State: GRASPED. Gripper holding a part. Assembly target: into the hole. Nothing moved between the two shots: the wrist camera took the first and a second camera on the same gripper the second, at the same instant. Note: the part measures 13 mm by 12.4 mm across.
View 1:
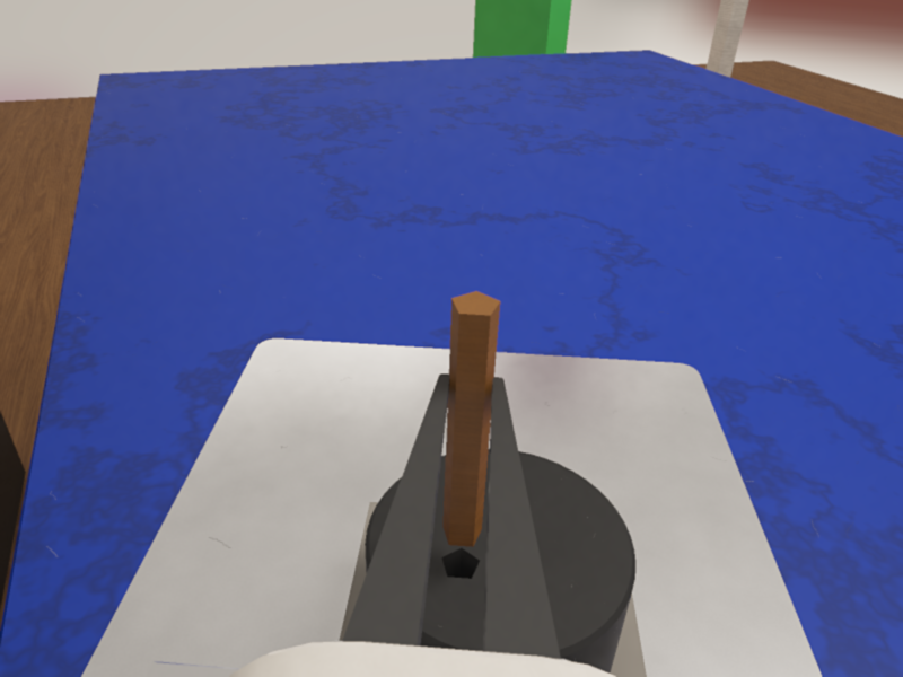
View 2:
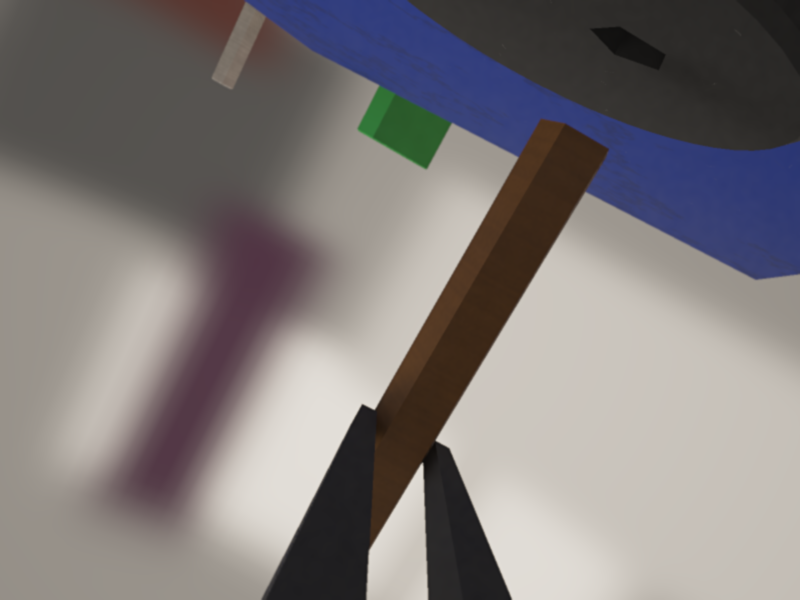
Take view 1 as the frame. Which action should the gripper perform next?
It's lined up and straight, so push it straight in.

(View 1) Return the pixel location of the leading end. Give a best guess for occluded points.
(461, 532)

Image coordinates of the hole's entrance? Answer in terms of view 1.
(460, 564)

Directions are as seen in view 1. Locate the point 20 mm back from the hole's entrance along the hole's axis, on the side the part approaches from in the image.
(462, 523)

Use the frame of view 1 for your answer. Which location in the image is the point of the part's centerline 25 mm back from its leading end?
(465, 478)

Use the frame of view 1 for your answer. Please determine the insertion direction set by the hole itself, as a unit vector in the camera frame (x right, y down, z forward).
[-0.03, 0.84, 0.55]

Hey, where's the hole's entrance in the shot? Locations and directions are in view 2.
(629, 47)

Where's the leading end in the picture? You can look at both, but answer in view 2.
(577, 137)

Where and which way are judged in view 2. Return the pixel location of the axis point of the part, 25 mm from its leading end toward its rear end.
(499, 269)

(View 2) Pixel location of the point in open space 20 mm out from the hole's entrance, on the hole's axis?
(562, 160)

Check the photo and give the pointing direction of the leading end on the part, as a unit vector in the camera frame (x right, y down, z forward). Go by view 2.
[0.48, -0.86, -0.19]

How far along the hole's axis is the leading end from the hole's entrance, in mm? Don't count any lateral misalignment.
15.7 mm

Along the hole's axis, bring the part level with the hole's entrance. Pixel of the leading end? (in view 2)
(630, 47)

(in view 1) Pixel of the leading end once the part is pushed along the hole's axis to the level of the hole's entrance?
(460, 564)
